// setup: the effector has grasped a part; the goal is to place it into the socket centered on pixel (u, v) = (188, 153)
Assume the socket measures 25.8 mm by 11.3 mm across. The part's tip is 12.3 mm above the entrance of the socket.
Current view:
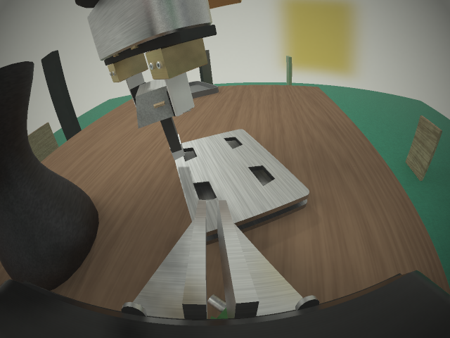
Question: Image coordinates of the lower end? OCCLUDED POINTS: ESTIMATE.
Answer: [178, 151]
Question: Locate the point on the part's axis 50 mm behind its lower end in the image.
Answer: [160, 99]
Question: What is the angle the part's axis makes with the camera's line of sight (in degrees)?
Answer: 59 deg
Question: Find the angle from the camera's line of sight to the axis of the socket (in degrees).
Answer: 61 deg
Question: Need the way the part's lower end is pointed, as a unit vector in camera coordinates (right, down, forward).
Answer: [0.16, 0.75, 0.64]
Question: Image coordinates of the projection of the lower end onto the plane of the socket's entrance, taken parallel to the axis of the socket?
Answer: [181, 163]
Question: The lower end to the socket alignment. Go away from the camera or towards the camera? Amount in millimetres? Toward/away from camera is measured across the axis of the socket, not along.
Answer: Away, 15 mm
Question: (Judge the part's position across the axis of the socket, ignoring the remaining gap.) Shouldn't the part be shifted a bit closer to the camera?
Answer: No
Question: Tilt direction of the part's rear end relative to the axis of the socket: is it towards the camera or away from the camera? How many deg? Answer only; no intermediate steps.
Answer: Towards, 4 deg
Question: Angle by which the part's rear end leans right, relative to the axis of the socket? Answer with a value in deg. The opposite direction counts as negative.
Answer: -5
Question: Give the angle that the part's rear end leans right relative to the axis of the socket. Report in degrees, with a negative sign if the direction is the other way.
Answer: -5
